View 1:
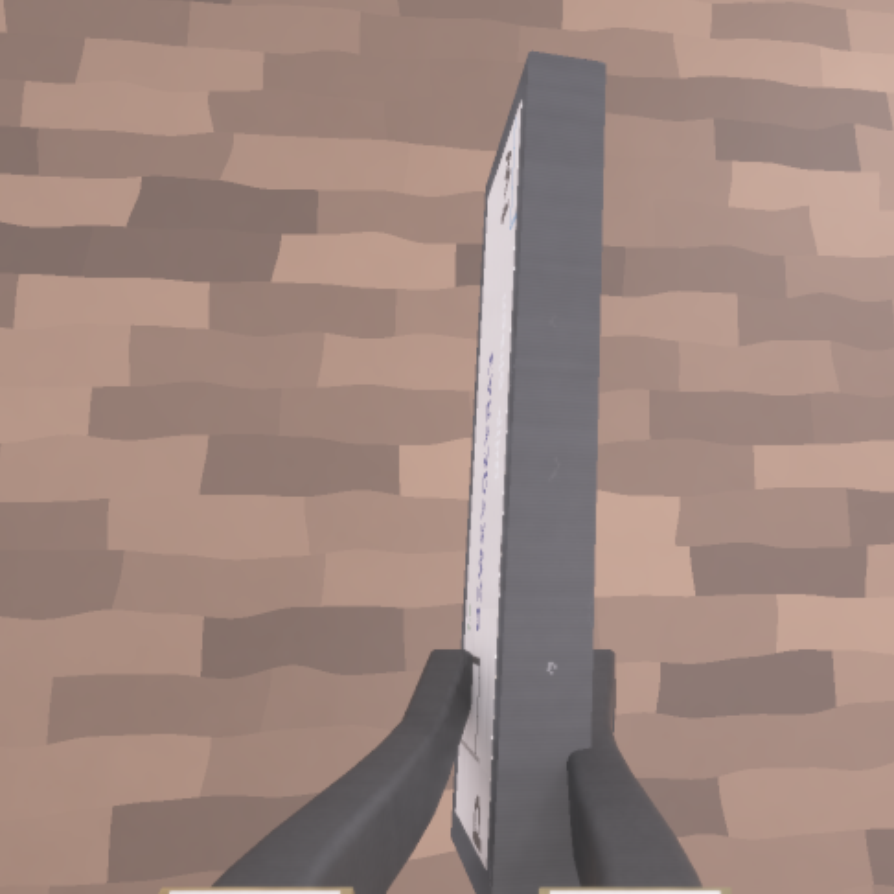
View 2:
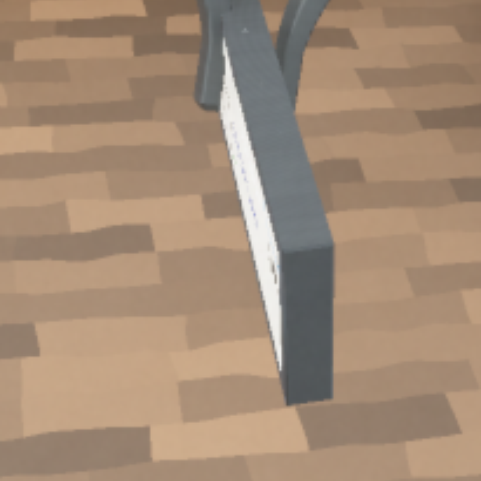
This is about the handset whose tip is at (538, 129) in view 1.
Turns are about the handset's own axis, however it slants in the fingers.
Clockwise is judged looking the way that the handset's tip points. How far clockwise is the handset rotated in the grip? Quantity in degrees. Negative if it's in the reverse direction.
17

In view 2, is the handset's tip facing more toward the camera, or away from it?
toward

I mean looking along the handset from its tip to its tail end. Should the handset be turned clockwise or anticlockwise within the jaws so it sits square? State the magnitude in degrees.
17 deg clockwise
